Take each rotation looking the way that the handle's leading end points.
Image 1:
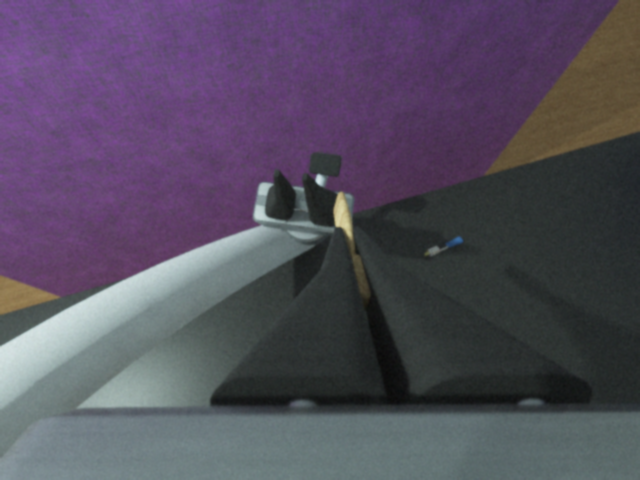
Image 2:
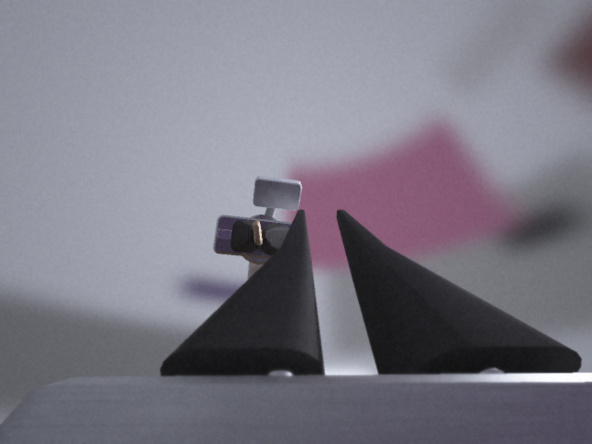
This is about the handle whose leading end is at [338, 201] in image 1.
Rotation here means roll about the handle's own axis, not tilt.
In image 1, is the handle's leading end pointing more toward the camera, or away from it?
Away

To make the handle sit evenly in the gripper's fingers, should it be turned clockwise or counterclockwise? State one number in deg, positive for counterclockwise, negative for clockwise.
13
